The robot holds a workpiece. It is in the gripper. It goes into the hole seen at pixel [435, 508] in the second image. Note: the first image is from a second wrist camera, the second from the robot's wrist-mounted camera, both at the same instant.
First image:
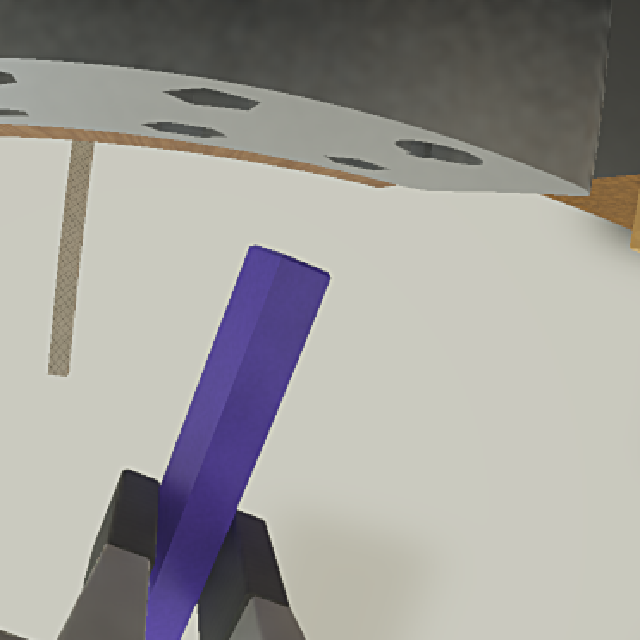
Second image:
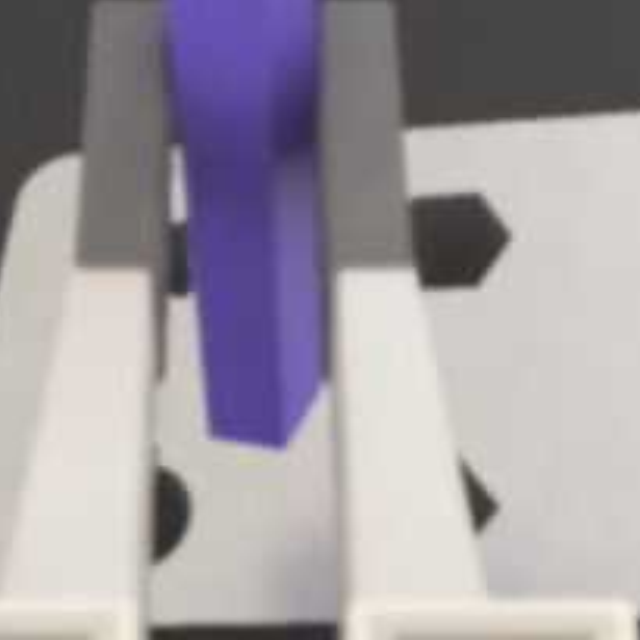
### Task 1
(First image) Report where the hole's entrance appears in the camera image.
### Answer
[213, 99]
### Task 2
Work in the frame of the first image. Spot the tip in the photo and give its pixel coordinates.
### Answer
[294, 259]
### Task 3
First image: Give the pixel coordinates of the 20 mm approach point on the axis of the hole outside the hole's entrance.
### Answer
[192, 244]
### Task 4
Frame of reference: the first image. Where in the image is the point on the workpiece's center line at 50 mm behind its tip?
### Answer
[172, 569]
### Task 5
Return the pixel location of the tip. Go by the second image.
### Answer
[257, 401]
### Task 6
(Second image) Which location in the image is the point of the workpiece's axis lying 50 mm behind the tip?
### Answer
[236, 67]
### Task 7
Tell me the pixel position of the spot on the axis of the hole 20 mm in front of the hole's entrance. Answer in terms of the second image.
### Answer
[399, 401]
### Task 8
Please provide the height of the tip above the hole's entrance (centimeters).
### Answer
2.0 cm
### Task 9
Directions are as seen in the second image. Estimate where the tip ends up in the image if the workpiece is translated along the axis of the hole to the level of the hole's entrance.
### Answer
[301, 505]
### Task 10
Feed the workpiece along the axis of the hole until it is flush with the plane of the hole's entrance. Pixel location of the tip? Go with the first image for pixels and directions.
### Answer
[316, 120]
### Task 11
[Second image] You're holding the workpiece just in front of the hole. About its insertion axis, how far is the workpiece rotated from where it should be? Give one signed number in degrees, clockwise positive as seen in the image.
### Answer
-12.3°
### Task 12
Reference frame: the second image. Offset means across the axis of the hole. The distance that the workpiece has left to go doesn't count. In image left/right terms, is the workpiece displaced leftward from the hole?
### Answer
Yes
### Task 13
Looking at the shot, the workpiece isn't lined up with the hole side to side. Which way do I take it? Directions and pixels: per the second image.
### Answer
Right
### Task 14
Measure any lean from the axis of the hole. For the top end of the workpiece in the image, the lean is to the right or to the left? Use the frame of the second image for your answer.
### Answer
right
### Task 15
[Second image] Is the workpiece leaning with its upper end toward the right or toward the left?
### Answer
Its upper end is leaning toward the right.
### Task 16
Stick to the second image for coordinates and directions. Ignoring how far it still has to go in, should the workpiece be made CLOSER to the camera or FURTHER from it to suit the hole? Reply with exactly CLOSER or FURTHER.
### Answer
CLOSER
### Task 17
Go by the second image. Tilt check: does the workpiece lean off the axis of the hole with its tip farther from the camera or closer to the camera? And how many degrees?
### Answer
farther, 5.1°
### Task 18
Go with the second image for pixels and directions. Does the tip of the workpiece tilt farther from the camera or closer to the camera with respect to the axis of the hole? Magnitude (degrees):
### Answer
farther, 5.1°
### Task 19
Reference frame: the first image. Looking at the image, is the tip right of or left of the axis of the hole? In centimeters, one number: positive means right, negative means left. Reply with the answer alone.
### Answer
+1.4
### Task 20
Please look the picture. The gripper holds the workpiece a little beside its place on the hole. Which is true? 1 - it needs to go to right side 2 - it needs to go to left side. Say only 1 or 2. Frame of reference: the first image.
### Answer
2
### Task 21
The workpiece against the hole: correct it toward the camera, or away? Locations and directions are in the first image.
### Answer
toward the camera
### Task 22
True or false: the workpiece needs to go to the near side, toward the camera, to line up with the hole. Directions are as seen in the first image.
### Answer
True
